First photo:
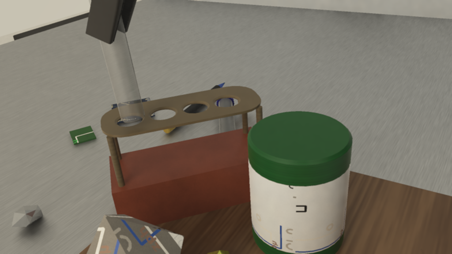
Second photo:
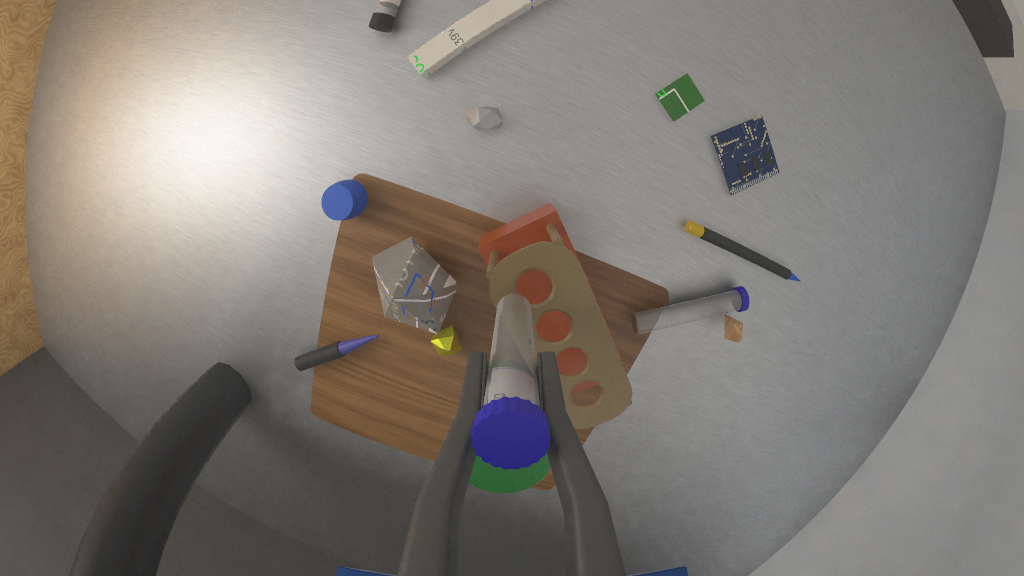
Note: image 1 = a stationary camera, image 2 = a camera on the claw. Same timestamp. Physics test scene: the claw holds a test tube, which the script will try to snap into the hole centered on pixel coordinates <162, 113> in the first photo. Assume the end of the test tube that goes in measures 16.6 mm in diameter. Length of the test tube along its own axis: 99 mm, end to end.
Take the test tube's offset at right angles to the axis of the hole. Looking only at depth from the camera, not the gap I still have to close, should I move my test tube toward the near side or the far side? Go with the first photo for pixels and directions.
Toward the far side.
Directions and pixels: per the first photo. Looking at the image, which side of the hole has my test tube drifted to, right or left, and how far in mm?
Left, 21 mm
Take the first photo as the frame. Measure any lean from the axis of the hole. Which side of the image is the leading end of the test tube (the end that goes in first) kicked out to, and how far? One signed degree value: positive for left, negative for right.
-2°
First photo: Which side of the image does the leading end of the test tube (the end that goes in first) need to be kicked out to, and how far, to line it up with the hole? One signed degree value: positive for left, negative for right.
2°
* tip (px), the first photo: (133, 117)
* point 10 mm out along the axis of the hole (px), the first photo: (160, 100)
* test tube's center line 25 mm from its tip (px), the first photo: (125, 85)
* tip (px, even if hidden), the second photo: (513, 308)
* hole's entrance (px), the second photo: (553, 327)
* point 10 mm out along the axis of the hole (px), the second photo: (555, 336)
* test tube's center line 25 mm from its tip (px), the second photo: (513, 329)
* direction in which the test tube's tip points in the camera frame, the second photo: [0.01, -0.30, 0.95]
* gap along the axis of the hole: 7 mm
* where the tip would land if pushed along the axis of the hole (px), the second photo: (513, 303)
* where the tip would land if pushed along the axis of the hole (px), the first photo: (135, 126)
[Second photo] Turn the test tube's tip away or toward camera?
toward
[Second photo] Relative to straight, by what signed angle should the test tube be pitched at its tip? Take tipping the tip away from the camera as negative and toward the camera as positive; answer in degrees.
+2°
